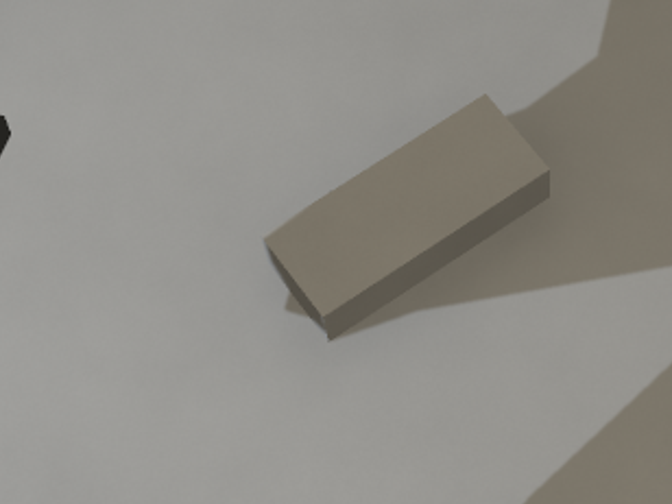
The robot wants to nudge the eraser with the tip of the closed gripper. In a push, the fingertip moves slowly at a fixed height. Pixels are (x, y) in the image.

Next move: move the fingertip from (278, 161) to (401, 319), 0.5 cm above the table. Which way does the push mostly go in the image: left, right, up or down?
down

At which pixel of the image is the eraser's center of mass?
(408, 216)

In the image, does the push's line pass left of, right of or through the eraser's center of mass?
Left of it

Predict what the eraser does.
It slides, and turns counterclockwise by about 60° (seen from above).
